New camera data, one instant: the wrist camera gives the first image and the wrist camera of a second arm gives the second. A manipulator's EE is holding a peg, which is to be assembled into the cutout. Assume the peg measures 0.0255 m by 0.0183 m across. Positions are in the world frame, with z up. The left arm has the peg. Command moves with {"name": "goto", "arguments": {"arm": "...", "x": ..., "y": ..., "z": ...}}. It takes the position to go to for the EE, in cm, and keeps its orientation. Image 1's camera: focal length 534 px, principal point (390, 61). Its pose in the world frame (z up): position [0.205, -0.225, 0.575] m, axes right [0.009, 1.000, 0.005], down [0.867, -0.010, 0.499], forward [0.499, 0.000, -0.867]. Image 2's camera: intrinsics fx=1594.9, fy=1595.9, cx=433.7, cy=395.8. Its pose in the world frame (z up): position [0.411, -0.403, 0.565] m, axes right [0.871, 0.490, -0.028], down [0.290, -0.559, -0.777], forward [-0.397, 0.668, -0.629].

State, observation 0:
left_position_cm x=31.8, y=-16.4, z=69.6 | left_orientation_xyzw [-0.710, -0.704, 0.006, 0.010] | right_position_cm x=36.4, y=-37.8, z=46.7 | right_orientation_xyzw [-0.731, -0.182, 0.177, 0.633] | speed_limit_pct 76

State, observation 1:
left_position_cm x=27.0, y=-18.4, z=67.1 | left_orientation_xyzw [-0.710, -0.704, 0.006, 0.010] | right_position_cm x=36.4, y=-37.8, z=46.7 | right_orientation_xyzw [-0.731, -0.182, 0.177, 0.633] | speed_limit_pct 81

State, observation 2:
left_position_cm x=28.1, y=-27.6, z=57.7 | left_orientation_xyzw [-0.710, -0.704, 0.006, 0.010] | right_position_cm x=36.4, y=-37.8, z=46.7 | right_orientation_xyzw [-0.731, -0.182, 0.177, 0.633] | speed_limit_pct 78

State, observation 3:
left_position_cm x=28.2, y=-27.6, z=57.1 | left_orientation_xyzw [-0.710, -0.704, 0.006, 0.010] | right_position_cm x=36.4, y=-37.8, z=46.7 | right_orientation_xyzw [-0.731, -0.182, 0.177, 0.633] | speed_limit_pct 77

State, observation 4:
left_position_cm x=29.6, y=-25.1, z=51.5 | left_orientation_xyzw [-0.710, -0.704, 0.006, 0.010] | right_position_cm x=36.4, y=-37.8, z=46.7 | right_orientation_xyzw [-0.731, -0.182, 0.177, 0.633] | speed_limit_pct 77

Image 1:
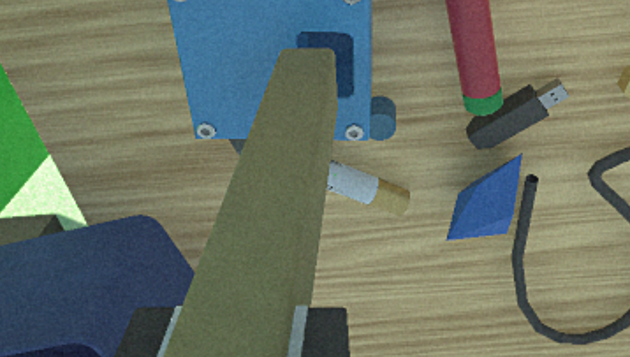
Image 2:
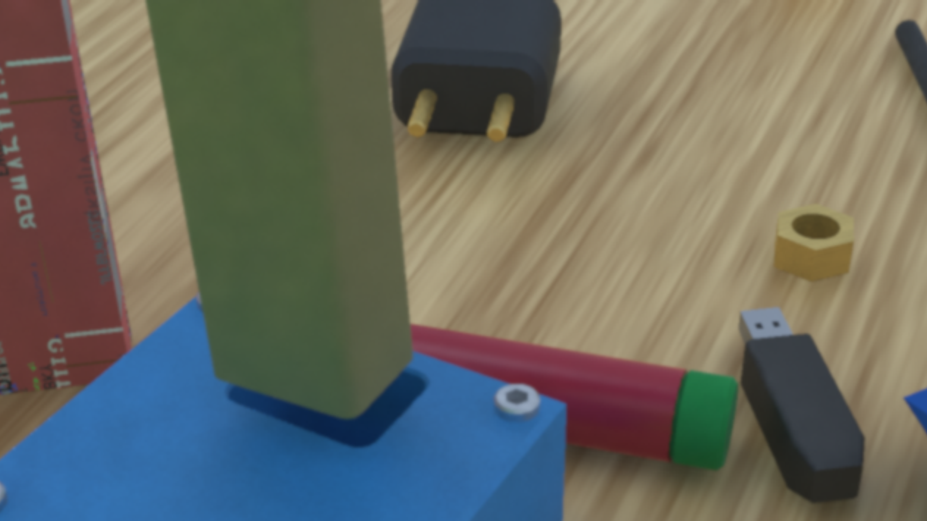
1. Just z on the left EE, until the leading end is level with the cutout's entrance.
{"name": "goto", "arguments": {"arm": "left", "x": 29.6, "y": -25.1, "z": 50.8}}
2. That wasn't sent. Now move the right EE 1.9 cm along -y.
{"name": "goto", "arguments": {"arm": "right", "x": 36.4, "y": -39.7, "z": 46.7}}
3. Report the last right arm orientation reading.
[-0.731, -0.182, 0.177, 0.633]
